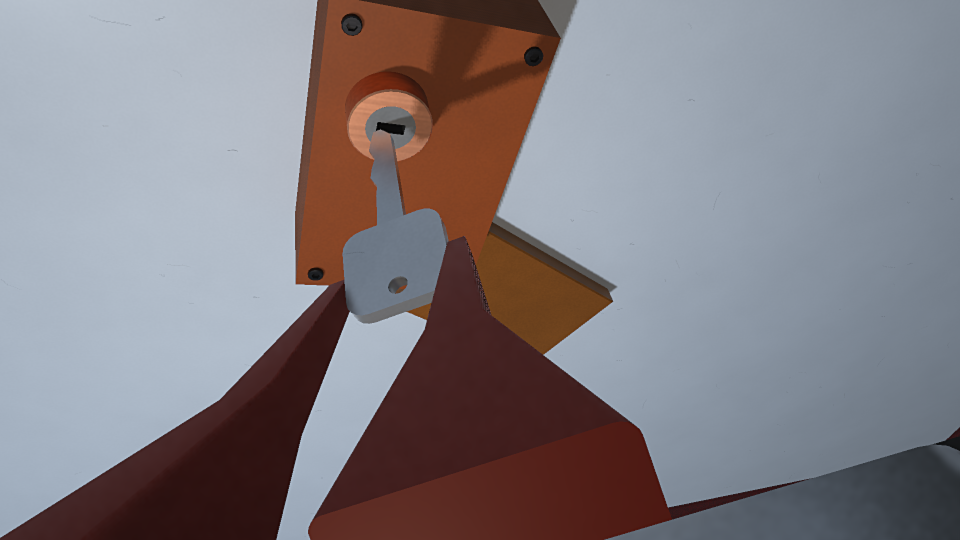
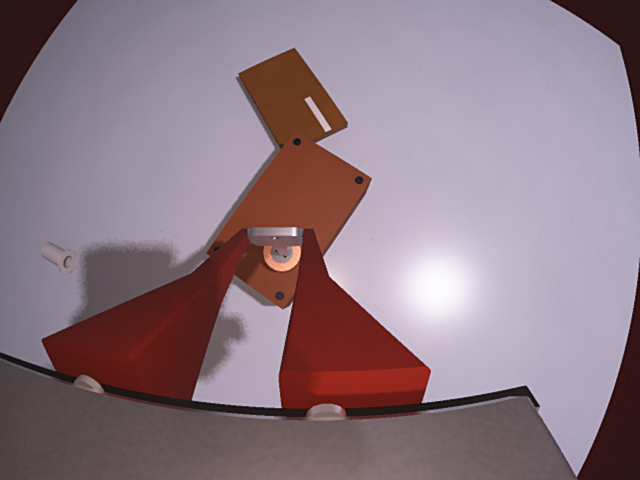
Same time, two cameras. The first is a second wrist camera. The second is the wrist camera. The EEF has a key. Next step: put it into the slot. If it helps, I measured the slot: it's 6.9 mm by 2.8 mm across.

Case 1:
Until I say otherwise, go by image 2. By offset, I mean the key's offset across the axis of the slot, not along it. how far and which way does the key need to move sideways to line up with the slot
2.8 mm left

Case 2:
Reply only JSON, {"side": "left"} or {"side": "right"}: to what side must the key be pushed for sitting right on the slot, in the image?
{"side": "left"}

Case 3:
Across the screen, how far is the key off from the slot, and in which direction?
2.8 mm to the right

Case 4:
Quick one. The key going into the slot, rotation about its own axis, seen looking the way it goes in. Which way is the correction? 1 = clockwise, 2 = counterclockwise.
1

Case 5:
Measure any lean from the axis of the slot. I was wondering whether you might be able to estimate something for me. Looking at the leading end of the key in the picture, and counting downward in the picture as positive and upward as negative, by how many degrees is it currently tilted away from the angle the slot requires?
+3°

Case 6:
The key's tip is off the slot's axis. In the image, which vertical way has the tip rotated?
Down

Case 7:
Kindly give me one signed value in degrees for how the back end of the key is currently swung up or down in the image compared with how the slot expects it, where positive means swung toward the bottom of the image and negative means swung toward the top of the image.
-3°

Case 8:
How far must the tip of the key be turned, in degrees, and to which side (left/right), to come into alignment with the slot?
2 degrees, right

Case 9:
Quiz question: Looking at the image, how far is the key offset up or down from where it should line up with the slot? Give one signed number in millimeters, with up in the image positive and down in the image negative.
-1.1 mm

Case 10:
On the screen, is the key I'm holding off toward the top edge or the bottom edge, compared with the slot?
bottom

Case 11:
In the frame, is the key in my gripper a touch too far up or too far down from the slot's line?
down
